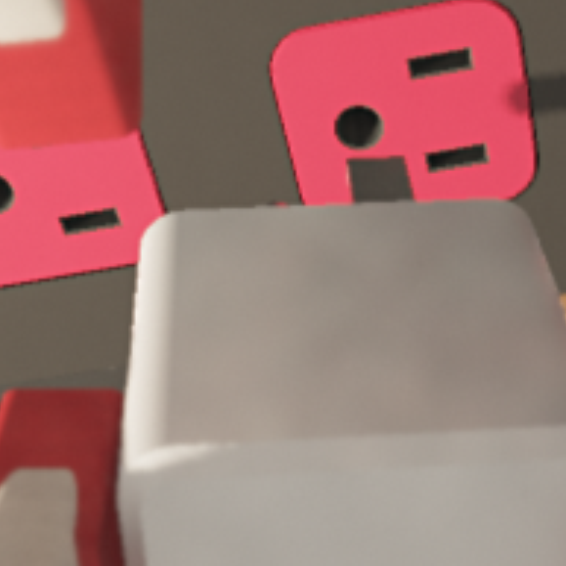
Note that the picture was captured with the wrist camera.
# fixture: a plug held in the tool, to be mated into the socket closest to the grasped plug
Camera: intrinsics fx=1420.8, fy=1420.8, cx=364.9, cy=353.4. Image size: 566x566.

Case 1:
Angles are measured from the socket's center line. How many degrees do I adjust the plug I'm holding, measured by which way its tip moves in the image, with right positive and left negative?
4.9°

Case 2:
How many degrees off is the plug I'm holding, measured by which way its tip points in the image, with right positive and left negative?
-4.9°

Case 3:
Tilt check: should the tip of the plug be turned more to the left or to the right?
right

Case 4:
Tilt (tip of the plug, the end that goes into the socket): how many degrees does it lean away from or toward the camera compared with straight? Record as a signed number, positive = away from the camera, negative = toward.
2.7°

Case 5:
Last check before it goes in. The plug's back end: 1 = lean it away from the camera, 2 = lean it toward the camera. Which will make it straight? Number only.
1

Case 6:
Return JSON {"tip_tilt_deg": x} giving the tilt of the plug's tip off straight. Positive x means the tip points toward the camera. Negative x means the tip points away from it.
{"tip_tilt_deg": -2.7}

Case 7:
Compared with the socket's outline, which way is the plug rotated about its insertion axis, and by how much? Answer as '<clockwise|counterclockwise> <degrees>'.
clockwise 11.1

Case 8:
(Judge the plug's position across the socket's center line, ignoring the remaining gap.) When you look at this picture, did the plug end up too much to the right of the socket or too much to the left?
left

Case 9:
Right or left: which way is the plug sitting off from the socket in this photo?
left

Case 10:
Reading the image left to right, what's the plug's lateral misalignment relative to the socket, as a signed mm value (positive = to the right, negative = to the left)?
-9.1 mm

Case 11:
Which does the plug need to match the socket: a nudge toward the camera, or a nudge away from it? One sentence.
It needs a nudge toward the camera.

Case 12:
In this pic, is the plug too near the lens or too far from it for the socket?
Too far
